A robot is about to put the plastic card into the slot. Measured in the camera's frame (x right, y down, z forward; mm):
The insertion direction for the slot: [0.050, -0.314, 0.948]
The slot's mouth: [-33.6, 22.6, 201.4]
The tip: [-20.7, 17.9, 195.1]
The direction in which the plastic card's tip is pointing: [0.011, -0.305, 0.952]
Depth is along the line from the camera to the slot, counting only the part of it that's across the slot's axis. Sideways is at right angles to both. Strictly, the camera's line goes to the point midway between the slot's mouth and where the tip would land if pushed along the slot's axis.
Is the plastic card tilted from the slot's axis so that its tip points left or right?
left
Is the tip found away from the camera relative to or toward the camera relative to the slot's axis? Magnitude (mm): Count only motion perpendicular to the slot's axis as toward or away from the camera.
toward, 11.2 mm
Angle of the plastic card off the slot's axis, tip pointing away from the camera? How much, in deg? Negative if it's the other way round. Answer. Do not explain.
1.4
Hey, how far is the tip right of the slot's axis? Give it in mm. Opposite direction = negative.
9.4
